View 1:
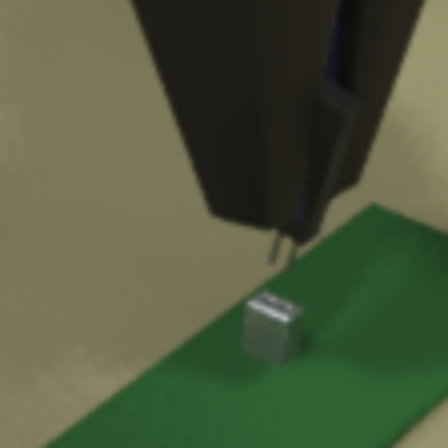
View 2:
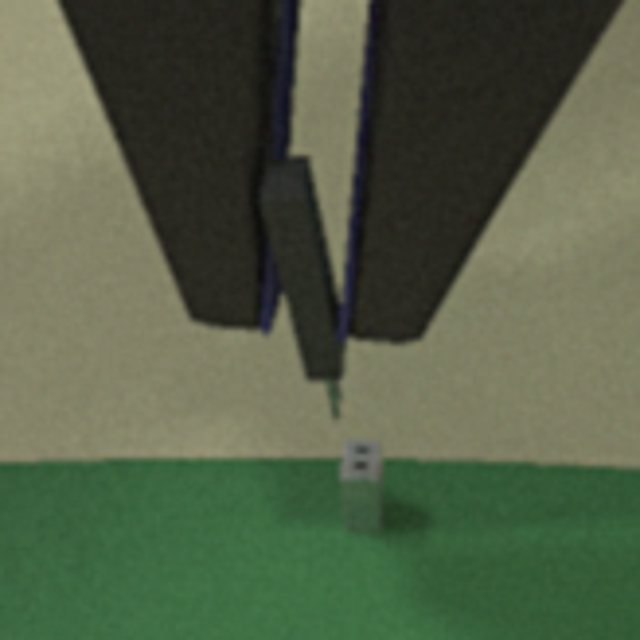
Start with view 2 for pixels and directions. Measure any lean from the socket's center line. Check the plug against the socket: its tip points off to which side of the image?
Right

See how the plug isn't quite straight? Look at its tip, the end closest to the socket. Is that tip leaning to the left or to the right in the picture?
Right

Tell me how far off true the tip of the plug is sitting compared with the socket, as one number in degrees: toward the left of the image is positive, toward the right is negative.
-7°

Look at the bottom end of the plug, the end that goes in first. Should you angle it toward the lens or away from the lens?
toward

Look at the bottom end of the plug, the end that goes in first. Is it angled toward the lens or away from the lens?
away

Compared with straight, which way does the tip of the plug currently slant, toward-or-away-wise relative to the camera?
Away from the camera

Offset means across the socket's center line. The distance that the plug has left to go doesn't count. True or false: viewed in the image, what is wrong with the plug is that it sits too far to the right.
False

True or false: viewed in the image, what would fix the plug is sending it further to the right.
True
